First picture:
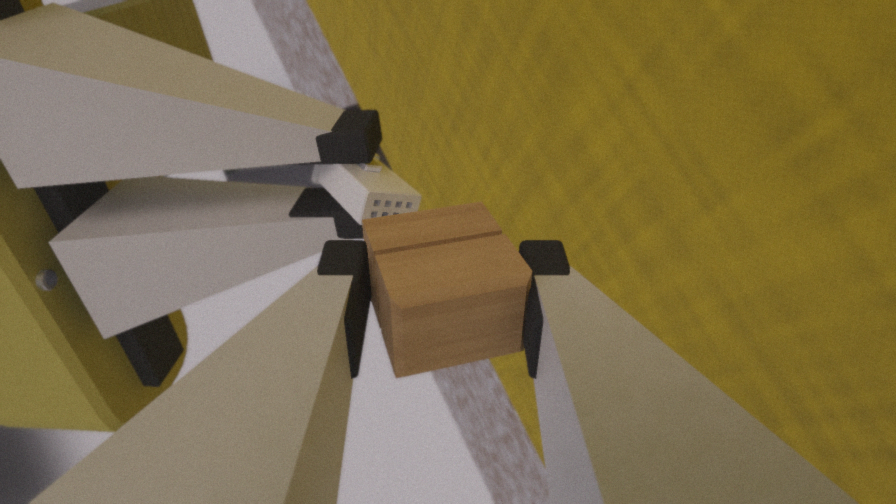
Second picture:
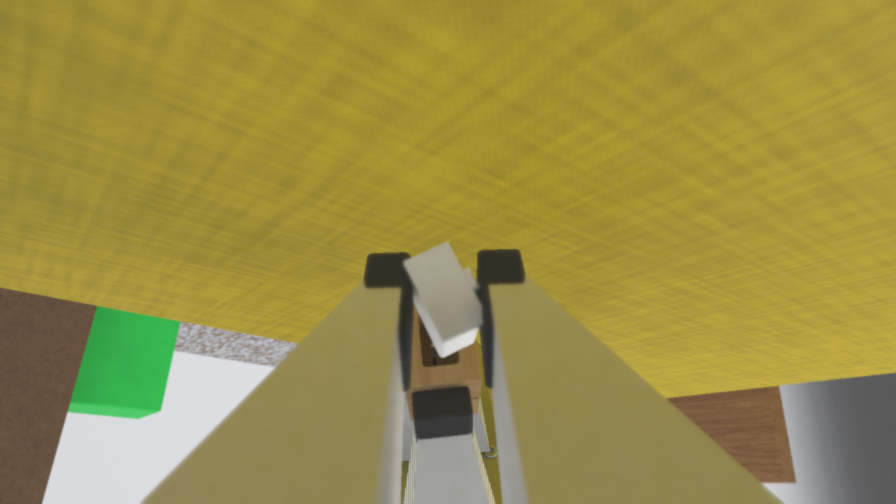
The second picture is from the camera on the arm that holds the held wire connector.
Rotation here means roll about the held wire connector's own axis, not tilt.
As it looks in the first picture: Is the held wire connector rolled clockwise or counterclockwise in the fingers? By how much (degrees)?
24° clockwise

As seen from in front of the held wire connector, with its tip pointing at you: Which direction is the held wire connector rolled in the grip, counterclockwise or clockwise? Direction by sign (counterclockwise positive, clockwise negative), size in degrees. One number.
-24

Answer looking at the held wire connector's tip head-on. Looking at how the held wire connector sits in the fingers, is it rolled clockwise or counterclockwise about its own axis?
clockwise

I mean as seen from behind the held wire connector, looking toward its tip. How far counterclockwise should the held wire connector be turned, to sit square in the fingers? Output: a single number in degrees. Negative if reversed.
-24
